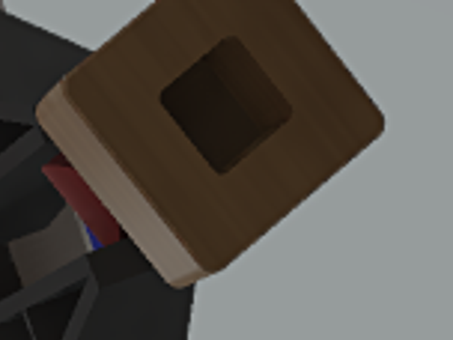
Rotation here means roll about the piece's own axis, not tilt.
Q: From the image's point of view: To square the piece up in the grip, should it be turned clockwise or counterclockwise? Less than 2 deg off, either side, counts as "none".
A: Clockwise
